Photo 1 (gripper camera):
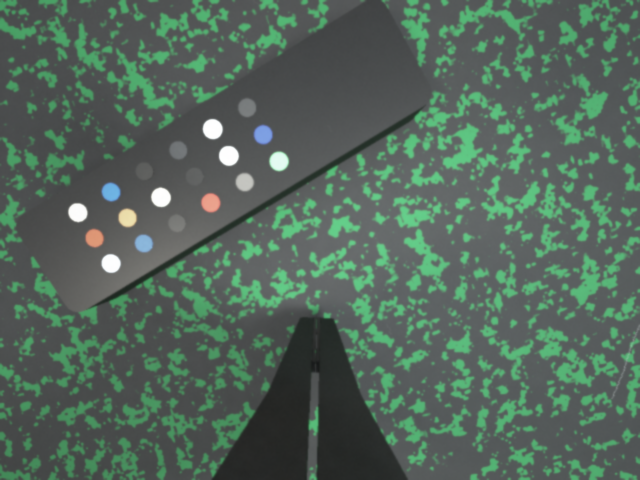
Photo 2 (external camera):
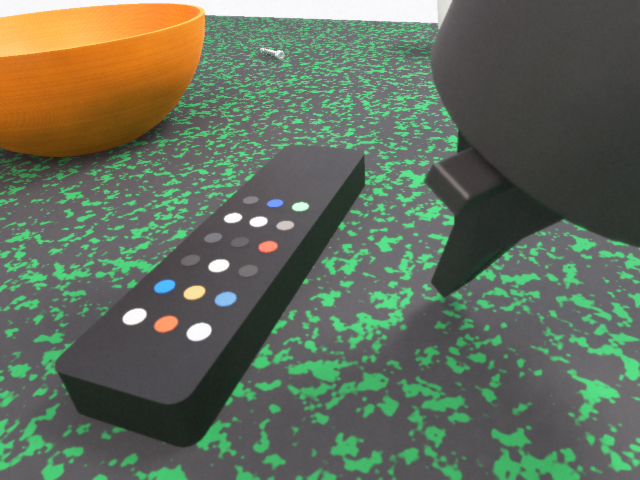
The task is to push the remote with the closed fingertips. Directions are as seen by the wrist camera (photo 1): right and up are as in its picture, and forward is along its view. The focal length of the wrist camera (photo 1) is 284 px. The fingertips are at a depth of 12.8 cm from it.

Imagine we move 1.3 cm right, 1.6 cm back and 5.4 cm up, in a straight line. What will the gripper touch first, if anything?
Nothing
